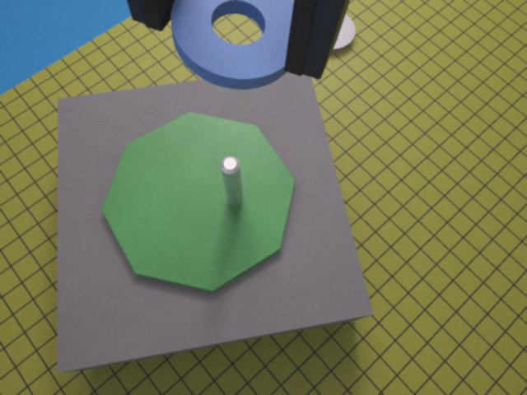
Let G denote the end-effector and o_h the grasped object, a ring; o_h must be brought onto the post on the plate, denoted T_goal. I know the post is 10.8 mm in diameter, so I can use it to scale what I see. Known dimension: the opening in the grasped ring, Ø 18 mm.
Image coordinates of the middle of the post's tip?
[230, 163]
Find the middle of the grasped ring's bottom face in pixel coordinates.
[236, 35]
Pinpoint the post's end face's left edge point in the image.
[223, 164]
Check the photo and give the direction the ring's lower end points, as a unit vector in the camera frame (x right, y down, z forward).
[-0.15, 0.30, 0.94]
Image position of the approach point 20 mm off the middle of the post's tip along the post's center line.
[227, 146]
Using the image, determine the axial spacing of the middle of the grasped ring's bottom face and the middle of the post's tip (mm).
90 mm
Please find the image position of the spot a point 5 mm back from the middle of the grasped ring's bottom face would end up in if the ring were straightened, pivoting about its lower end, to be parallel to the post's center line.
[236, 23]
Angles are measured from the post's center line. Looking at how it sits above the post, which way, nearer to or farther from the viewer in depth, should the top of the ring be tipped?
Away from the viewer
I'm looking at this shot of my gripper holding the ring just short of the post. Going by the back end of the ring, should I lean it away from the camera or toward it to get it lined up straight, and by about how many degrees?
Away from the camera, 3°
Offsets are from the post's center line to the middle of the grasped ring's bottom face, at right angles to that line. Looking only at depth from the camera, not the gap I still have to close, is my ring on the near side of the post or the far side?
It's on the far side.
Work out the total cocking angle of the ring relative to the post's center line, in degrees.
8 degrees
